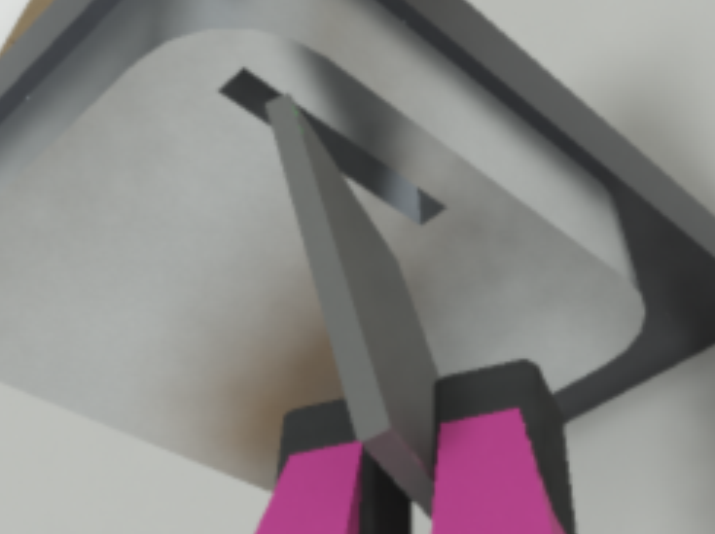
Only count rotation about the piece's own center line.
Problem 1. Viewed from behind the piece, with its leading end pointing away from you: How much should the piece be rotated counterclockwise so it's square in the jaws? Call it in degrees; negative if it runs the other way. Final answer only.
0
